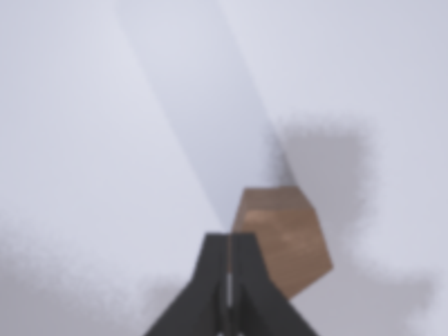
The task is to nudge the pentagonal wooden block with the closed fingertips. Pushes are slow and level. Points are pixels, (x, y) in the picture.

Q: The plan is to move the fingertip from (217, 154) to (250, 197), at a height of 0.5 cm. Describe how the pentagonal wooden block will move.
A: It slides along with almost no turn.

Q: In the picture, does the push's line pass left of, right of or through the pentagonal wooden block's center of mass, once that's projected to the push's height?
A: Through it

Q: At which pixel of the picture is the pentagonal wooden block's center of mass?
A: (276, 237)

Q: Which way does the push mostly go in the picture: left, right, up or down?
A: down
